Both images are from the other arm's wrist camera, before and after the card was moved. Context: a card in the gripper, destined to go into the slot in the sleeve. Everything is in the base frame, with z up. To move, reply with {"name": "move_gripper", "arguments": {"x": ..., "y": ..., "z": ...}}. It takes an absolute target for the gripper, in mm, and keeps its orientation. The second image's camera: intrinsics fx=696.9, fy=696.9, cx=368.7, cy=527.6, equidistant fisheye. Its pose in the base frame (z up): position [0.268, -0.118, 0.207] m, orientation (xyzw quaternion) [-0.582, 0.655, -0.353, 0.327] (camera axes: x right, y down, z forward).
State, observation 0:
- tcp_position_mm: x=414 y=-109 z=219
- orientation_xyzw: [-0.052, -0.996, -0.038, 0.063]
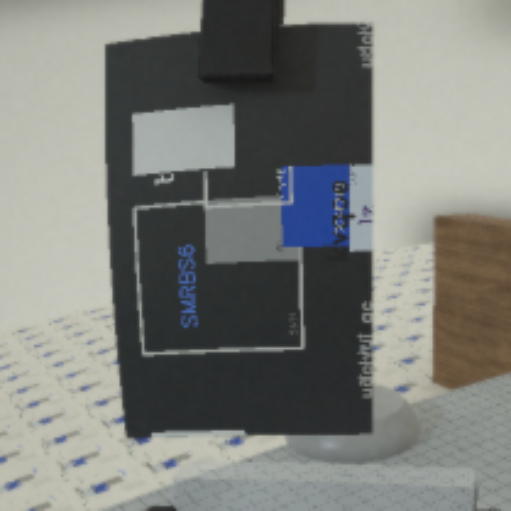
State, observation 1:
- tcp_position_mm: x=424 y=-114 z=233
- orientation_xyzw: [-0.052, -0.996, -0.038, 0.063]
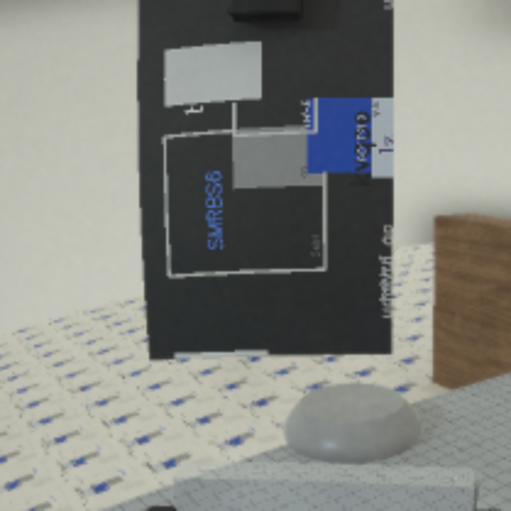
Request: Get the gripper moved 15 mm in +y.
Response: {"name": "move_gripper", "arguments": {"x": 424, "y": -99, "z": 233}}
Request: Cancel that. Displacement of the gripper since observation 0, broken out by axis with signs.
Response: x=10 y=-5 z=14
